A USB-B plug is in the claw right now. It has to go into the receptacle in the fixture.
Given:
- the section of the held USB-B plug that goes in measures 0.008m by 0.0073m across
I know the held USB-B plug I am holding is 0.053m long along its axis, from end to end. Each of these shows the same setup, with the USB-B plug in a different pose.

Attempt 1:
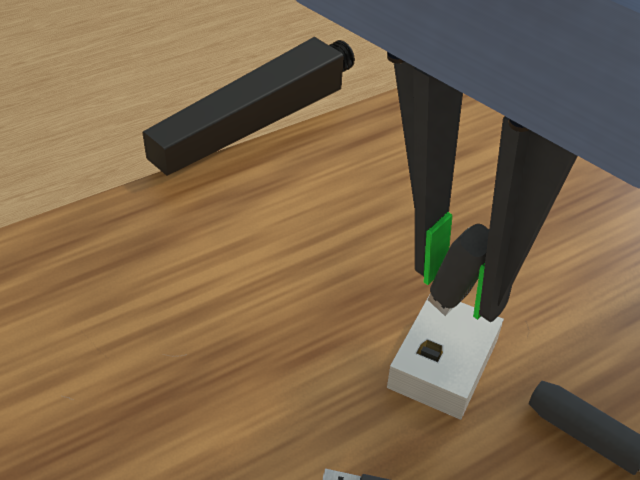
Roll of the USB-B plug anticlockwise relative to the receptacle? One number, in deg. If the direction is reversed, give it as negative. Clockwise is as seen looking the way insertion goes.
-17
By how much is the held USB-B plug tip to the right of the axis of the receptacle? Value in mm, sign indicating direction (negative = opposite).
+0.8
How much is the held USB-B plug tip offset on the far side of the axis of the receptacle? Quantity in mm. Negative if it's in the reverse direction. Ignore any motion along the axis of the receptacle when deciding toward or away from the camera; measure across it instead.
-2.3
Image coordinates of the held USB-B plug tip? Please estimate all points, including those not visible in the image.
(443, 301)
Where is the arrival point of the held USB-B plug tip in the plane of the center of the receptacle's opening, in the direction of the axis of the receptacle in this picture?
(432, 355)

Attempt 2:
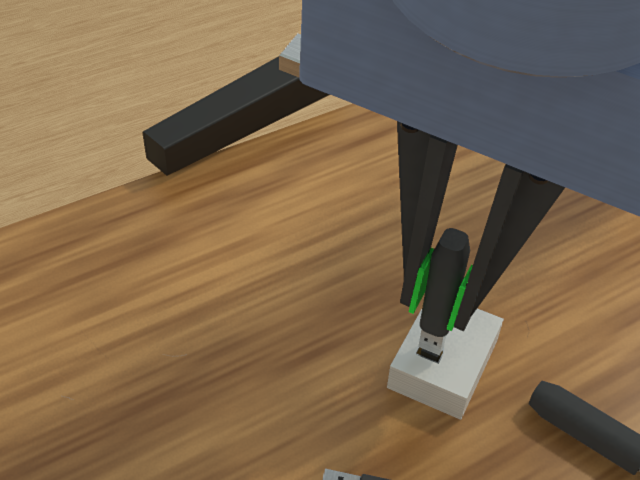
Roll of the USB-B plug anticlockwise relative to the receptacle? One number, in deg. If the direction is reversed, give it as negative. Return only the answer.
0
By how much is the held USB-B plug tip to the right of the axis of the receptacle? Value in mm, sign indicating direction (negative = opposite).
+0.1
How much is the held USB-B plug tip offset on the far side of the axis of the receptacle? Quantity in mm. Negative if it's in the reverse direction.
0.0
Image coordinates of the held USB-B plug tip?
(432, 344)
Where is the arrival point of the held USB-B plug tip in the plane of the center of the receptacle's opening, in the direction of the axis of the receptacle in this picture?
(431, 350)

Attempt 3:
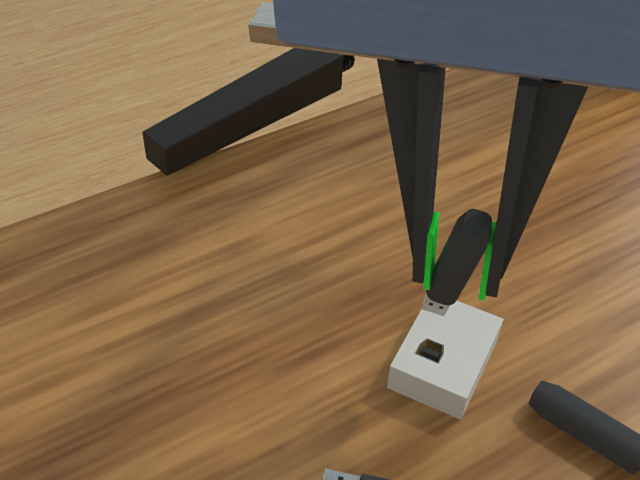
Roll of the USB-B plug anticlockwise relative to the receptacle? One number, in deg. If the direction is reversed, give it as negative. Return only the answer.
+11
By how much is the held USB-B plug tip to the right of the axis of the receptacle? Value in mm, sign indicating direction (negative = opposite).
-1.8
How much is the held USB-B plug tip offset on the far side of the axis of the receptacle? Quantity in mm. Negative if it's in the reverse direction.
+0.4
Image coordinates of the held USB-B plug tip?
(434, 303)
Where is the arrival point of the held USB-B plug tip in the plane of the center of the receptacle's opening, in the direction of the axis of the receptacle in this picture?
(425, 348)

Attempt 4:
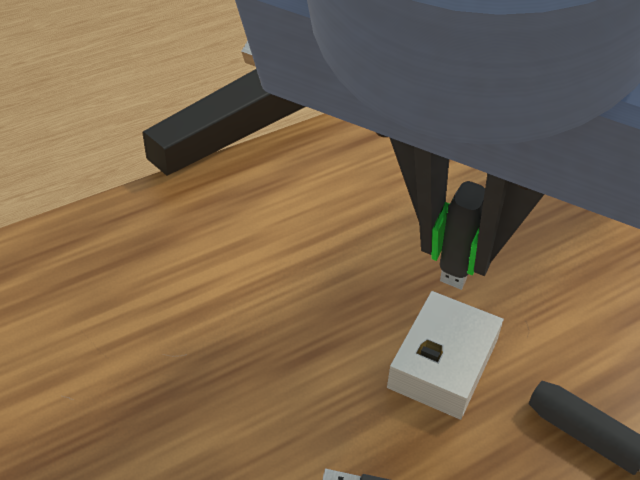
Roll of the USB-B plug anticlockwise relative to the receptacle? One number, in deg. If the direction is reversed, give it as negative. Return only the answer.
0
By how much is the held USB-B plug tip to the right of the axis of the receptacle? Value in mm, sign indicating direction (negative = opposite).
+2.9
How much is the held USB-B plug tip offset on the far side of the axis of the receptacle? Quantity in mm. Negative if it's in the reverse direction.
+13.1
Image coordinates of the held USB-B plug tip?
(454, 277)
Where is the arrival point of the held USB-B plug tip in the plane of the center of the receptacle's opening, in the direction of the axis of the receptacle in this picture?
(444, 324)

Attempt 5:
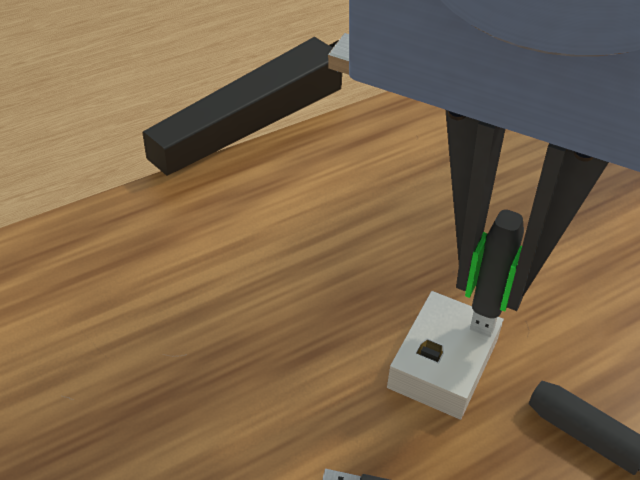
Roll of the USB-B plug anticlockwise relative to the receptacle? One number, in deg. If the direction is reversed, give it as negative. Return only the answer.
0
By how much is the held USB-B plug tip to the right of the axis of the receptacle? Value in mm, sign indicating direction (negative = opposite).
+16.1
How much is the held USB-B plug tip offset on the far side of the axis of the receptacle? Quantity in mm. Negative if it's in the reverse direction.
+15.1
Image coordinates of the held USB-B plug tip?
(483, 327)
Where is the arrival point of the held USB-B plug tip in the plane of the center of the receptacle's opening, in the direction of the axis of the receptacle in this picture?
(482, 329)

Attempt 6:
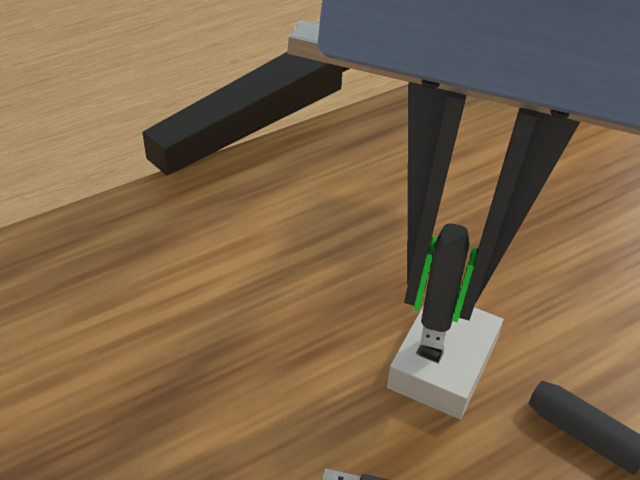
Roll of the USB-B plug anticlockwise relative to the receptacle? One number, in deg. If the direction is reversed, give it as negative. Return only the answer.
+11
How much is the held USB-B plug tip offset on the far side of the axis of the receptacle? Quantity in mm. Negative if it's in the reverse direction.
+1.8
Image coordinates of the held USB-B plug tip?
(432, 339)
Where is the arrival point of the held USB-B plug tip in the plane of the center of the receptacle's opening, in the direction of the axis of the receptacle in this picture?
(431, 346)
